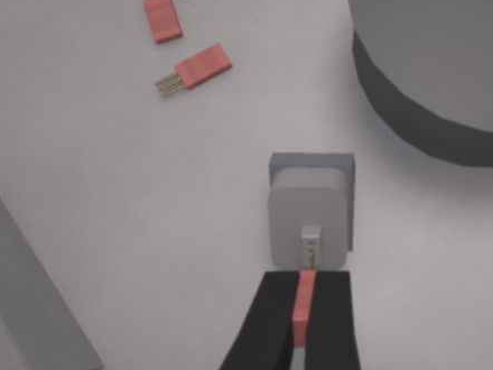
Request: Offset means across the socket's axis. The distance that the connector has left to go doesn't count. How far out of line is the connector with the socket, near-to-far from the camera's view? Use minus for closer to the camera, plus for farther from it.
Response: -3.2 mm
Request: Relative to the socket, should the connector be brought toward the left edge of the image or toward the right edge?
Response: It should be brought toward the left edge.
